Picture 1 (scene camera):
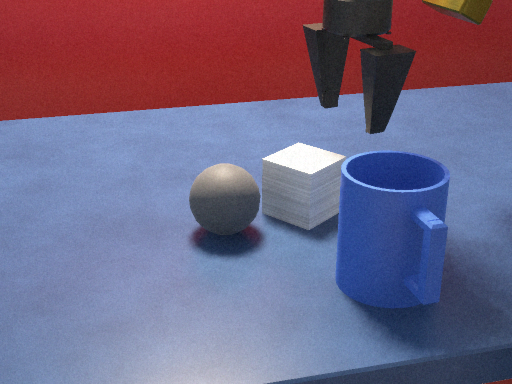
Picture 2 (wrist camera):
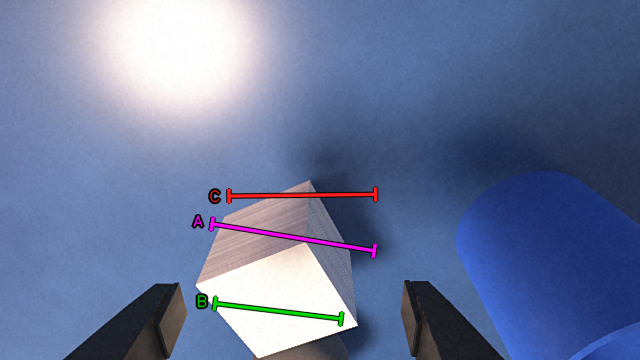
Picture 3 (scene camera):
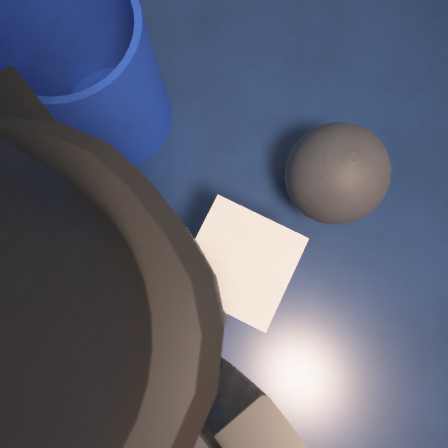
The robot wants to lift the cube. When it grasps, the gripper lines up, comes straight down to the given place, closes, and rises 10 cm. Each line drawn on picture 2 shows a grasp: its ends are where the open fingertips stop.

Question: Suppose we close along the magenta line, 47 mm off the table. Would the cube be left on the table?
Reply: Yes
